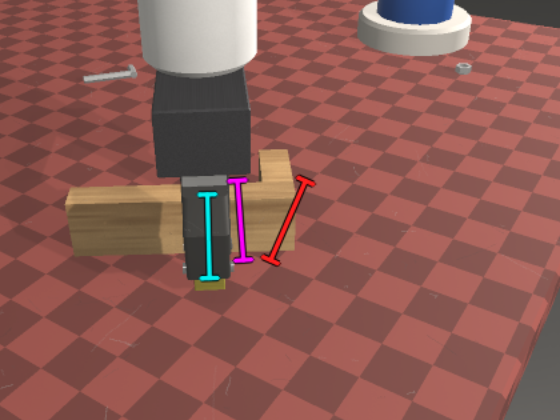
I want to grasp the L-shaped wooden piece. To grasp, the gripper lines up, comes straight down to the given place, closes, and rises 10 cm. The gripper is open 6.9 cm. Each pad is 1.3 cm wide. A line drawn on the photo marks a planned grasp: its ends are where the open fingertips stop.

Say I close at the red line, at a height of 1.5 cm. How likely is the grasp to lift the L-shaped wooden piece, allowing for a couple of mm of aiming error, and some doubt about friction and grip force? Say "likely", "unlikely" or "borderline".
unlikely
